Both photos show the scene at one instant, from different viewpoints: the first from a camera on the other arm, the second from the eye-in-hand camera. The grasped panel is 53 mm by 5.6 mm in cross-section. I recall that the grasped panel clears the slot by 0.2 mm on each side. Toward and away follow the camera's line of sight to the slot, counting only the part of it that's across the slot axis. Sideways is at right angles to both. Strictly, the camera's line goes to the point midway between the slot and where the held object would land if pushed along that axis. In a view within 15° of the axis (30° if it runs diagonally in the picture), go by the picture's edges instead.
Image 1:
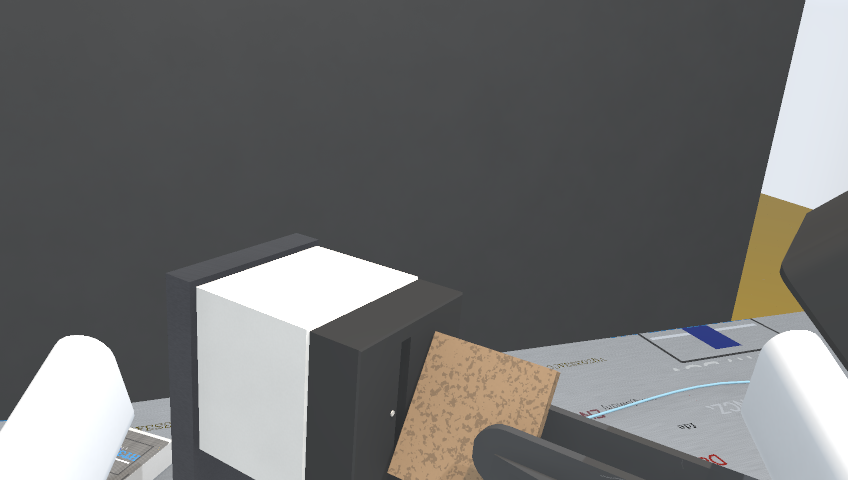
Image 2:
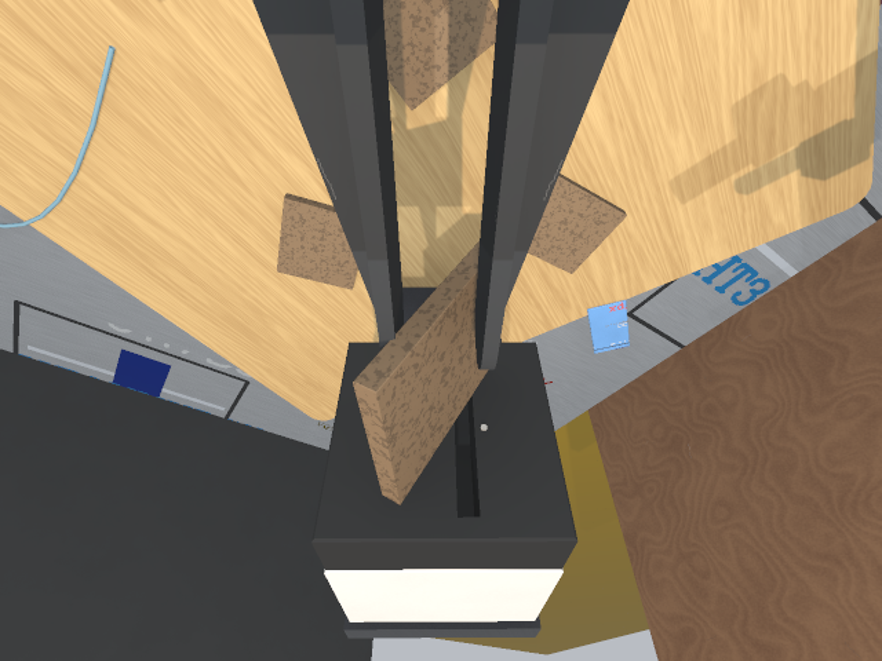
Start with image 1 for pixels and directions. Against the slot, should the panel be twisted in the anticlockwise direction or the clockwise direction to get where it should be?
anticlockwise
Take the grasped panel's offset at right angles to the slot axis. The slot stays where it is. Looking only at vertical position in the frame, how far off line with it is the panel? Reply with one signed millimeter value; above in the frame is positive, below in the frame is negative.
+3.5 mm
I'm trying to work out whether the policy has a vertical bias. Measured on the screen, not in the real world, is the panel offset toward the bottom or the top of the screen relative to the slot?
Top
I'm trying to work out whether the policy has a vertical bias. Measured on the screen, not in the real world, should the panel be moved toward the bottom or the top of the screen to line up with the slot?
Bottom
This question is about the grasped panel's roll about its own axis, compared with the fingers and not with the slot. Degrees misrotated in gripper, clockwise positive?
+30.5°
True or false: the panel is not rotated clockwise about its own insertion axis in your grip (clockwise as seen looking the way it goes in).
False
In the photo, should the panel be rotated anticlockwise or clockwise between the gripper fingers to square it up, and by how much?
It should be rotated 30.5° anticlockwise between the fingers.
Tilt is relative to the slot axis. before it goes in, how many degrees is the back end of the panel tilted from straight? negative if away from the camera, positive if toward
-1.7°
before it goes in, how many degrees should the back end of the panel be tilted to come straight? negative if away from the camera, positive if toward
+1.7°
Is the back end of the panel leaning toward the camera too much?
No
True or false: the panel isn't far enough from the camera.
False
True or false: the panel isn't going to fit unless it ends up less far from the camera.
True
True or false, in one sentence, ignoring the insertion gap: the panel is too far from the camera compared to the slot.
True, it is too far from the camera.
